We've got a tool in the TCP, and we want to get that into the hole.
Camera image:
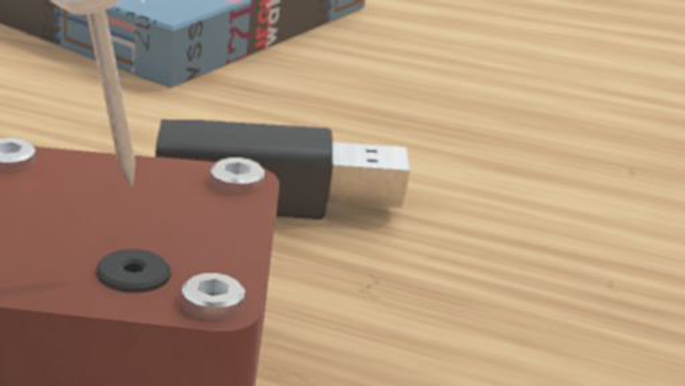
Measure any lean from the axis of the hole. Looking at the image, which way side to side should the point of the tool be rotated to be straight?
Left
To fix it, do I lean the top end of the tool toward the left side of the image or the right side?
Right side
